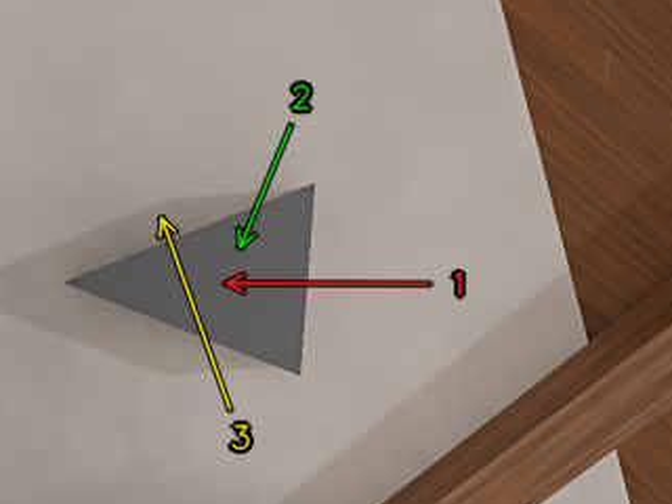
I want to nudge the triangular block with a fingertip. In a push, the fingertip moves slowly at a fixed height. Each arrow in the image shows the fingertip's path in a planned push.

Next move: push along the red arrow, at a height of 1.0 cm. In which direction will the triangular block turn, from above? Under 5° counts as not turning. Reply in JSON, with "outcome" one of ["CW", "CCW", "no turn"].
{"outcome": "no turn"}
